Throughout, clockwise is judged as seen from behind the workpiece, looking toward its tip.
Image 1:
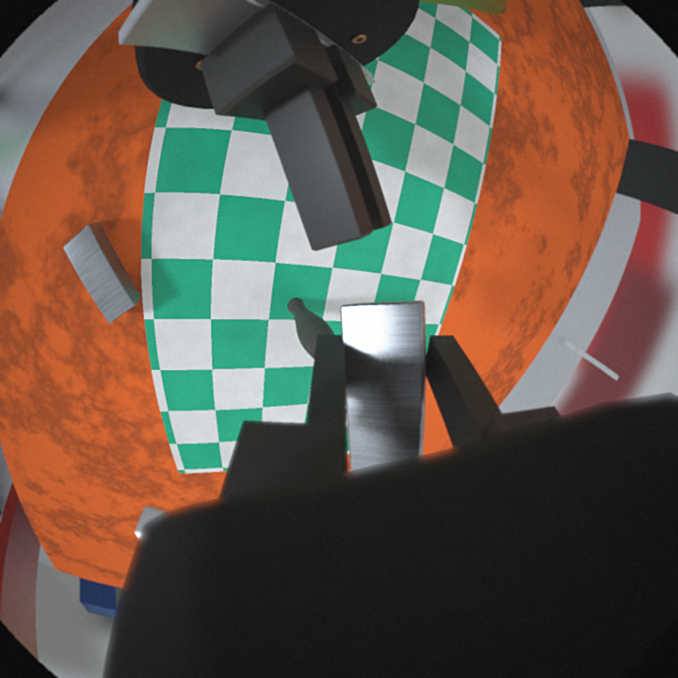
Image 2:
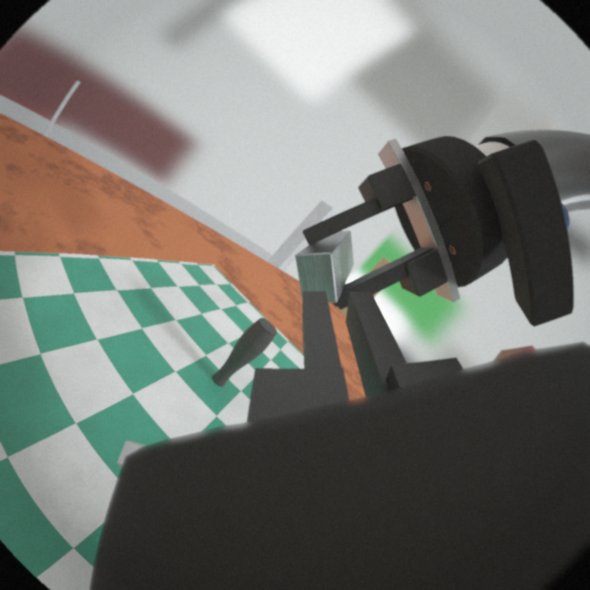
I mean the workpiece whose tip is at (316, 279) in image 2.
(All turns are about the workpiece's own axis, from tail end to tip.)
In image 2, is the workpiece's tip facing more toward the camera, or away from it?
toward
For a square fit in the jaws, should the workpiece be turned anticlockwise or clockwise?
clockwise
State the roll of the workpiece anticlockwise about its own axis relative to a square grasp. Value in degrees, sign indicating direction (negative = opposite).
+20
